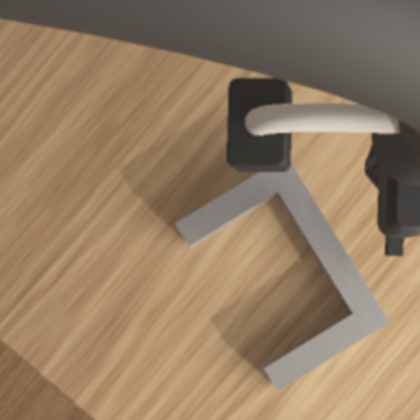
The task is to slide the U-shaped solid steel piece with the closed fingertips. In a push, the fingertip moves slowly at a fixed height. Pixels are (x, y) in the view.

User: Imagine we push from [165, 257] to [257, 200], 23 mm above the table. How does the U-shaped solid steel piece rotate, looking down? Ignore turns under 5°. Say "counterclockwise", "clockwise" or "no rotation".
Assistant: clockwise
